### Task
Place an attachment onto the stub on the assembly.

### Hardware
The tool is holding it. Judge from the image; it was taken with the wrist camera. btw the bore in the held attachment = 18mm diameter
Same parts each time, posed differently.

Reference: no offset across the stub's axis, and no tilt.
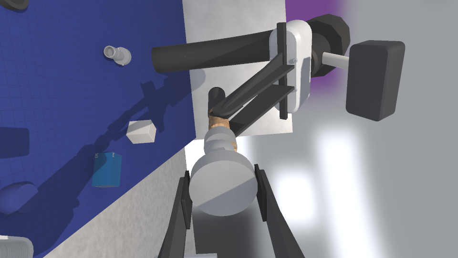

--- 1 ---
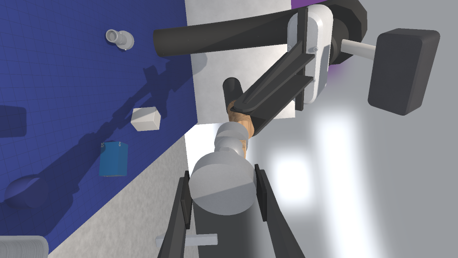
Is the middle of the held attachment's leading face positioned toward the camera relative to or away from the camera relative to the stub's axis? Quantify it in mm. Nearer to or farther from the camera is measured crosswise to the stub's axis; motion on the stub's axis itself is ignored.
away, 0.6 mm
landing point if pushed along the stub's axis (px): (232, 133)

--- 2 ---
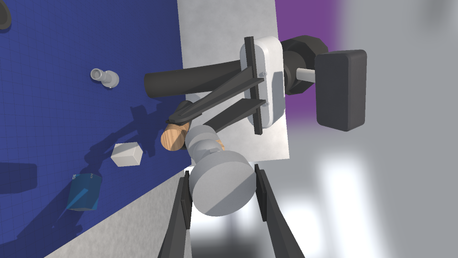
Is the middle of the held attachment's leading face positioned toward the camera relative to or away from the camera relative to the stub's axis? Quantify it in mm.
toward, 8.8 mm
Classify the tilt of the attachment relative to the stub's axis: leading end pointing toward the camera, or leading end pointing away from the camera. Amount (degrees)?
toward, 4 degrees
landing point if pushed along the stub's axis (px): (201, 136)

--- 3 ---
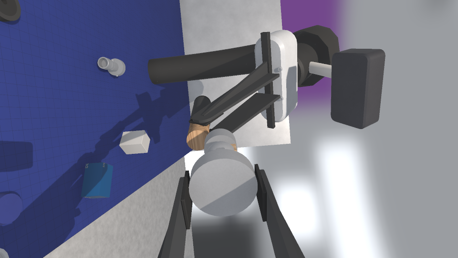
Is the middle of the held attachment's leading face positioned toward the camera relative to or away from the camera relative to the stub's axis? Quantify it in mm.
toward, 2.5 mm
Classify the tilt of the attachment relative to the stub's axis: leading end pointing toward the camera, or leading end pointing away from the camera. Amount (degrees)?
0 degrees
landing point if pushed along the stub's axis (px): (219, 138)

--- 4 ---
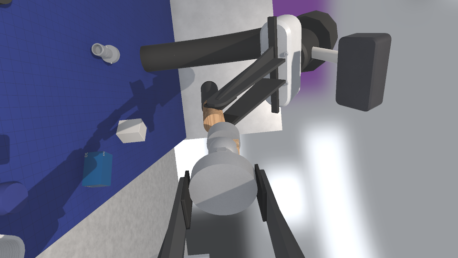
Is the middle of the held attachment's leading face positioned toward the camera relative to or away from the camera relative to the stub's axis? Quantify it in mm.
away, 2.7 mm
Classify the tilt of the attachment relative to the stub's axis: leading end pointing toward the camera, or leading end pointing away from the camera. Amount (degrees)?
toward, 4 degrees
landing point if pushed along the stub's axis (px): (221, 126)

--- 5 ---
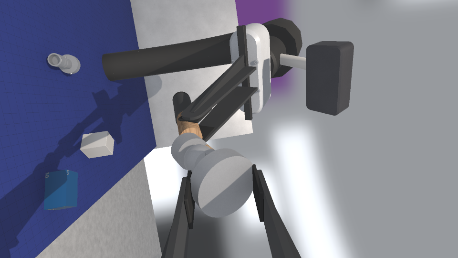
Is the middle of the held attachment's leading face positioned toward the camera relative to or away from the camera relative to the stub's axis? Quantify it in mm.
away, 0.6 mm
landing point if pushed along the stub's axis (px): (185, 140)

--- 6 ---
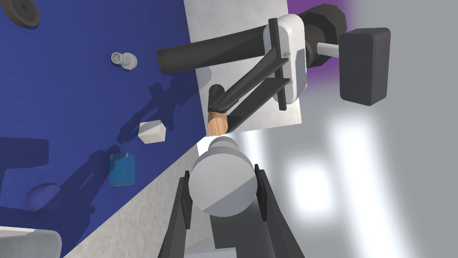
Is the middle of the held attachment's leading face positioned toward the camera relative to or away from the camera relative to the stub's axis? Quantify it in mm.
away, 5.5 mm
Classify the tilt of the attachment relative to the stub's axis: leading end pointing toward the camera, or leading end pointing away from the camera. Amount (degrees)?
away, 12 degrees
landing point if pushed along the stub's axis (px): (222, 132)

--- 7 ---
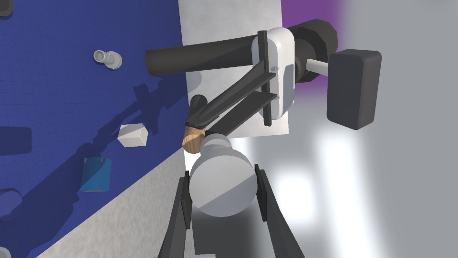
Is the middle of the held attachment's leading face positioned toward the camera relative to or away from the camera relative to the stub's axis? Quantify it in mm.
toward, 2.8 mm
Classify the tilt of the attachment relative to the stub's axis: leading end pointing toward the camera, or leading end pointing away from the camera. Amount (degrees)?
away, 8 degrees
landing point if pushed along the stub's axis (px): (215, 142)
